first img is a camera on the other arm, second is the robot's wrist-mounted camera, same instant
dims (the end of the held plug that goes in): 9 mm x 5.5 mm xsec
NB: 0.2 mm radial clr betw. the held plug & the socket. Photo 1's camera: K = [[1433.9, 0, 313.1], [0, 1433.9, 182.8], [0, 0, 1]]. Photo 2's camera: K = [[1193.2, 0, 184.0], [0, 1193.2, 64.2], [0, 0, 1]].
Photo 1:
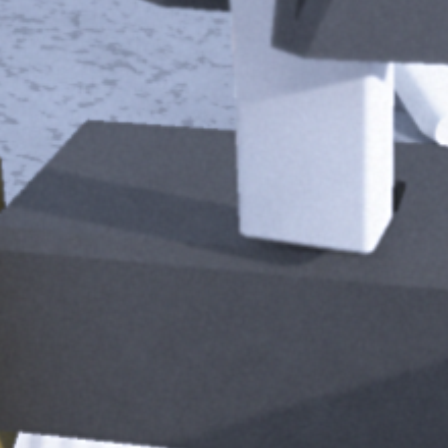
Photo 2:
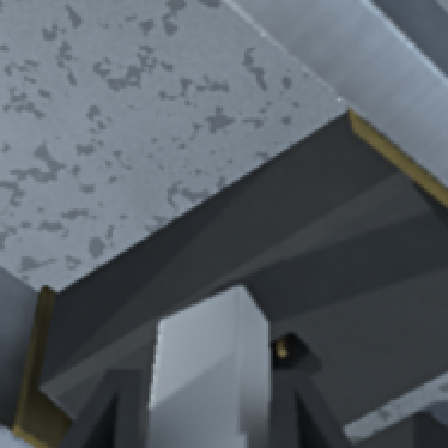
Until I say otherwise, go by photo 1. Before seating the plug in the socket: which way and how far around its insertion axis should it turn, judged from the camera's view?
counterclockwise 7°
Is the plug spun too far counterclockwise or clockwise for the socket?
Clockwise
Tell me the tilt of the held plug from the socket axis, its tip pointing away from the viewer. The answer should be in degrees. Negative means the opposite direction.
4
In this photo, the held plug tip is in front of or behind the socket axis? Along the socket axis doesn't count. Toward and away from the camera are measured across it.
in front
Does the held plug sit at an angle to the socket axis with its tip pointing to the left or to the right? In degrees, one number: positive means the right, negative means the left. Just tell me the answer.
1
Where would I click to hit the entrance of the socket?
(338, 192)
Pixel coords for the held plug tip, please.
(316, 226)
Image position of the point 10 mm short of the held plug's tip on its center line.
(314, 88)
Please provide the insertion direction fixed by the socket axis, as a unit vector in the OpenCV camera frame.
[0.00, 0.91, 0.41]
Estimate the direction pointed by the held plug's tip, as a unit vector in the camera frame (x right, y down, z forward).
[0.01, 0.89, 0.46]
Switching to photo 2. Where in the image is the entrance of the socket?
(270, 370)
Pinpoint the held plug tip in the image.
(214, 322)
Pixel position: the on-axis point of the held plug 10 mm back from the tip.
(210, 394)
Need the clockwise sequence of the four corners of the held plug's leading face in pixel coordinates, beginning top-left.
(158, 320), (241, 282), (270, 325), (187, 361)
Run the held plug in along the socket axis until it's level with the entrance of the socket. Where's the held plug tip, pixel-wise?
(214, 312)
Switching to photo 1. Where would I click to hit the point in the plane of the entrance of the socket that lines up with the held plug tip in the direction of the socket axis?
(316, 247)
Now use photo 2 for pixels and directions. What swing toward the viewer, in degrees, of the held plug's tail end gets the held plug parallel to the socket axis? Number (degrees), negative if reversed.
-3
